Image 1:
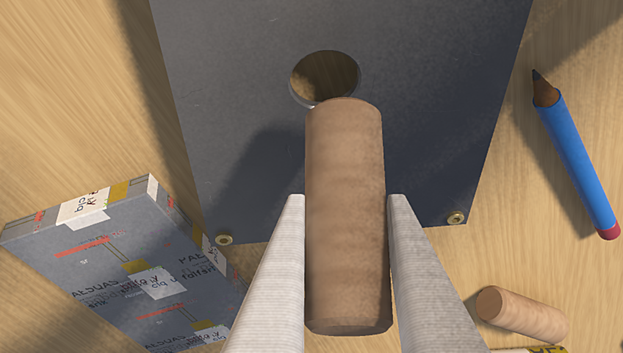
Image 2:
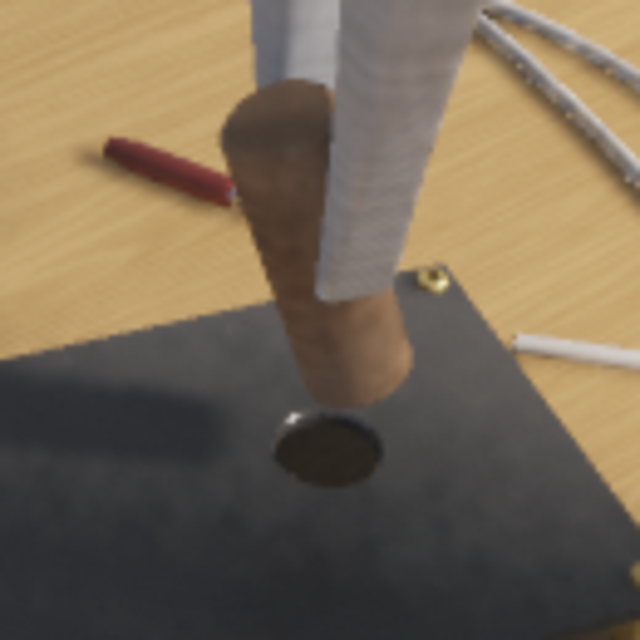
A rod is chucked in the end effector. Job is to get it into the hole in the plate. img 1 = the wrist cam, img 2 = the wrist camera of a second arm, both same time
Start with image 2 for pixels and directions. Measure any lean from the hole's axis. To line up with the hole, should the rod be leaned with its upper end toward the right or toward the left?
Its upper end should be leaned toward the right.
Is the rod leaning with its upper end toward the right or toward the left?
Its upper end is leaning toward the left.
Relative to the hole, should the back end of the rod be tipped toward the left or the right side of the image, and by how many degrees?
Toward the right side, 20 degrees
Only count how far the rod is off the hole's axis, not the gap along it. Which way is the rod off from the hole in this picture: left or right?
right
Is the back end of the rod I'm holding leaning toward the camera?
Yes.
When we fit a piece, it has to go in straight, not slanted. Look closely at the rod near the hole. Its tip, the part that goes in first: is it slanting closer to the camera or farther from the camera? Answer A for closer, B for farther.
B
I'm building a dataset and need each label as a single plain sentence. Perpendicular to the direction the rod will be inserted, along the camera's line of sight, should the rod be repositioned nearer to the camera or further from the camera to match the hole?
It should be repositioned further from the camera.
